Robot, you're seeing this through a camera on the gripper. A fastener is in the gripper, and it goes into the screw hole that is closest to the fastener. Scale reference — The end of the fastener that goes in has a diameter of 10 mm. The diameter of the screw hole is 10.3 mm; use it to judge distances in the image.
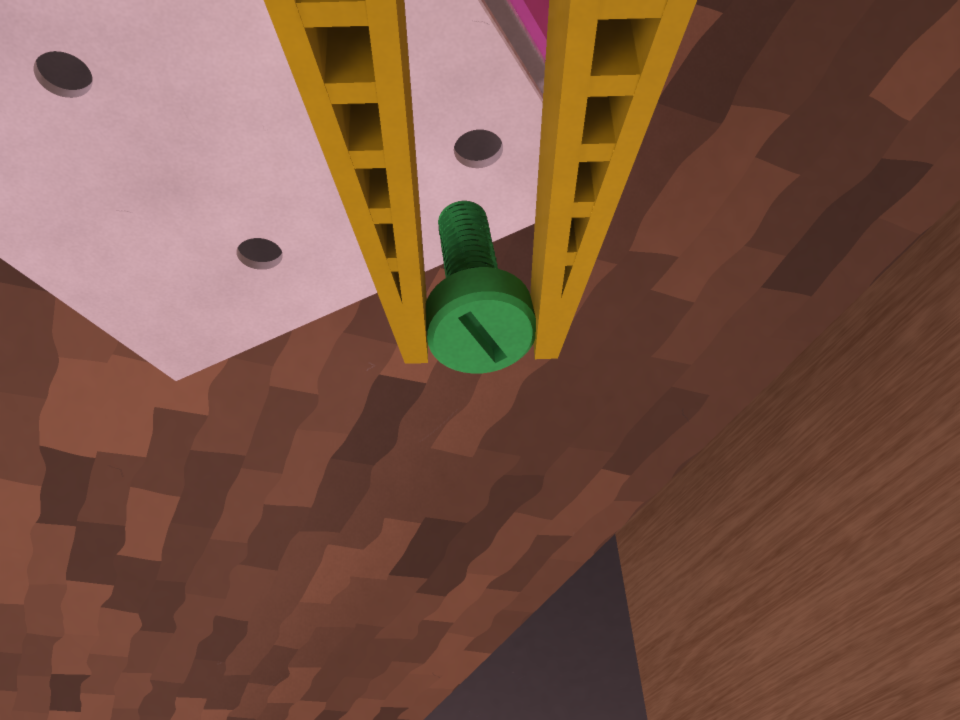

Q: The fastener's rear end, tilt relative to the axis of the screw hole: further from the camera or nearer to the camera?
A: nearer
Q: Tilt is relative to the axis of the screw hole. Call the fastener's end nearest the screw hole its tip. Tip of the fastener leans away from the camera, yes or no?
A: Yes
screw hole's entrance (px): (478,149)
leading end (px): (462,220)
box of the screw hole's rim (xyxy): [453, 129, 503, 168]
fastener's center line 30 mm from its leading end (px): (480,323)
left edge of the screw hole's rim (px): (453,151)
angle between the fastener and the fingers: 77°
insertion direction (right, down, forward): [-0.07, -0.79, 0.61]
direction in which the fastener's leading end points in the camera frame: [-0.12, -0.69, 0.71]
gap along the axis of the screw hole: 20.7 mm
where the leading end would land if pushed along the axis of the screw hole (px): (456,150)
